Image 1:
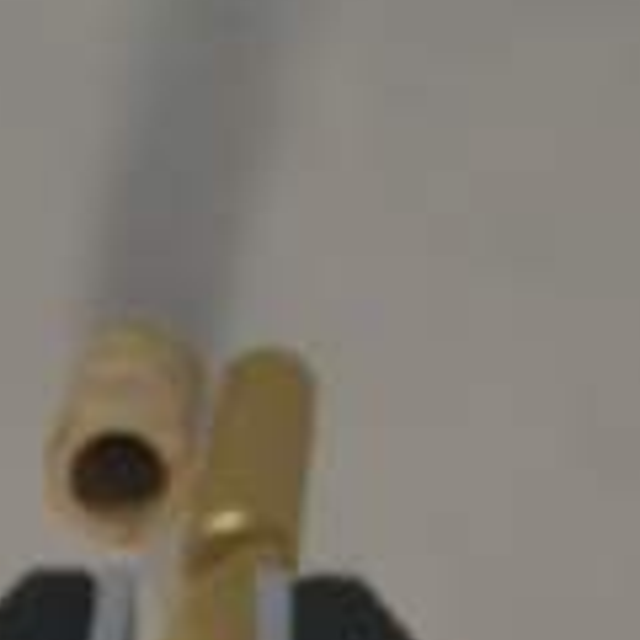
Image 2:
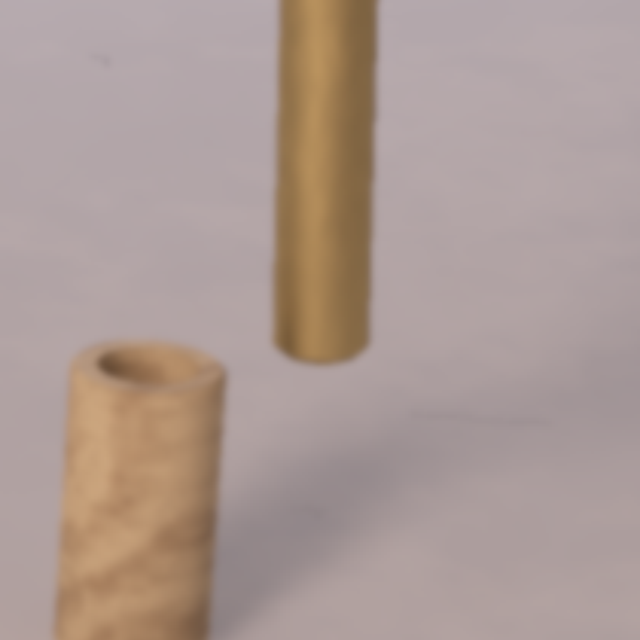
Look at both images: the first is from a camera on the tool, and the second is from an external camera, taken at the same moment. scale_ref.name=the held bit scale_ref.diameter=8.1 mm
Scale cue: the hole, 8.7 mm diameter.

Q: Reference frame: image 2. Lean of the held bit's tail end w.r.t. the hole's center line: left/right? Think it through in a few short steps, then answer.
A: Leading end at (320, 351)
20 mm back along its center line: (325, 124)
If it were straight, that would be at (337, 123)
The difference has a component of 11.4 px left
At about 12.19 px/mm, that's 11.4 / 12.19 = 0.9 mm
Its tail end leans asin(0.9 / 20) = 3° that way, so its leading end points right
Answer: left

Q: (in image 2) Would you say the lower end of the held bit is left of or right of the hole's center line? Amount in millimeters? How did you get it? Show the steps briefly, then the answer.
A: Leading end at (320, 351), hole at (148, 365)
Gap along the axis ≈ 0.3 mm
Pushed straight in, it lands at (320, 354)
Its miss has a component of 170.6 px right
Scale that way ≈ 12.08 px/mm
Offset = 170.6 / 12.08 = 14.1 mm
Answer: right, 14.1 mm

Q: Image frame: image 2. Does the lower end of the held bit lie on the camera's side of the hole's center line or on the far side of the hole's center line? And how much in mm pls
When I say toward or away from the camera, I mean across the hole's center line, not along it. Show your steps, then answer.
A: Image 2: leading end at (320, 351), hole at (148, 365)
Image 1: leading end at (269, 390), hole at (118, 478)
Let g be the gap along the axis, d the offset away from image 2's camera, and s the offset to the right in image 2
s ≈ 14.1 mm
In image 2 it looks 2.2 mm out along the axis: 0.93 g + 0.36 d = 2.2
In image 1 it looks -9.8 mm out along the axis: 0.36 g - 0.85 d - 0.37 s = -9.8
Solving: g = 0.2 mm, d = 5.5 mm
Answer: far side, 5.5 mm
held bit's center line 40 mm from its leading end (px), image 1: (234, 589)
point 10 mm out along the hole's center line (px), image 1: (109, 521)
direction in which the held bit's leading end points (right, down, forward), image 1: [0.08, -0.43, 0.90]
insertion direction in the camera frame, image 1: [0.04, -0.42, 0.91]
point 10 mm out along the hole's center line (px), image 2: (155, 252)
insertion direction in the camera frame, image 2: [-0.05, 0.94, 0.33]
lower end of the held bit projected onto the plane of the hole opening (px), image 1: (269, 388)

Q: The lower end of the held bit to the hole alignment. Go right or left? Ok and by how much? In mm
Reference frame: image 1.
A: left, 11.6 mm

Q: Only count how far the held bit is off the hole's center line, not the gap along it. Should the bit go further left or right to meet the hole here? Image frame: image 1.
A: left
